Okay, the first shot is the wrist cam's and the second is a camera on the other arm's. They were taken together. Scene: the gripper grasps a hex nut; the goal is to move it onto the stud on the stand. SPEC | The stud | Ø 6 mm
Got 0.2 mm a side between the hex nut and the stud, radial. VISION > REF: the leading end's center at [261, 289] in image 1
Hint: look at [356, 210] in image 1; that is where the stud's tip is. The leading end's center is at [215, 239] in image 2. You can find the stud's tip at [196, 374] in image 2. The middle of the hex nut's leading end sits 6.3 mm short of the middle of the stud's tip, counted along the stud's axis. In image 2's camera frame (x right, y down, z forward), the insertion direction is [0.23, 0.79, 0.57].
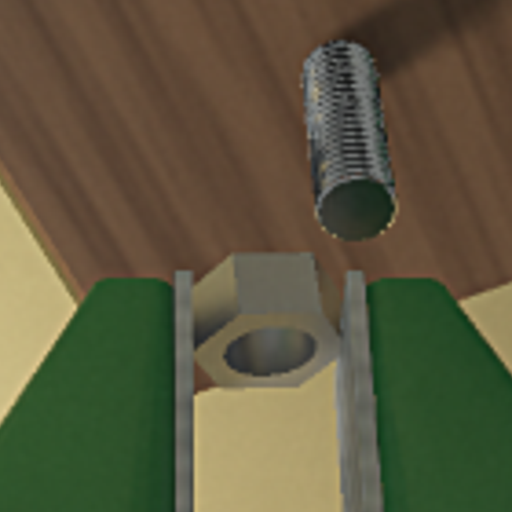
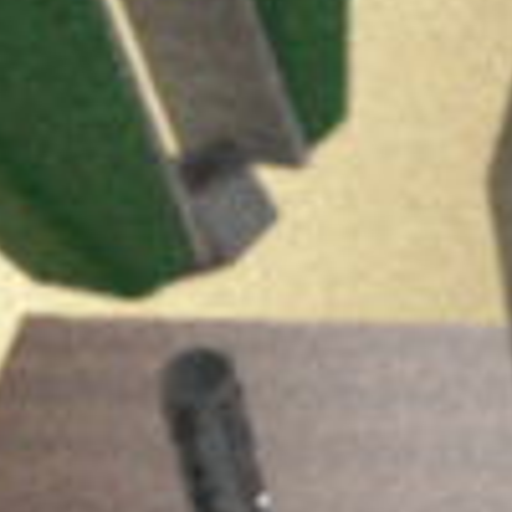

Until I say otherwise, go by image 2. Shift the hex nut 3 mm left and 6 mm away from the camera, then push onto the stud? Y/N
No. That move goes the wrong way. Tilt the hex nut's back end 17° right and 10° toward the camera, pivoting on its leading end. Shift the hex nut 3 mm left and 6 mm toward the camera. Then push it straight on.
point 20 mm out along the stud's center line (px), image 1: [379, 391]
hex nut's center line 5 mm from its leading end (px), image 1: [270, 350]
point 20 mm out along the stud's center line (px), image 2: [142, 146]
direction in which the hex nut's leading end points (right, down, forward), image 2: [0.51, 0.77, 0.37]
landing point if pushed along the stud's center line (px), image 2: [230, 307]
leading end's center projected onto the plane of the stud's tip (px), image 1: [258, 237]
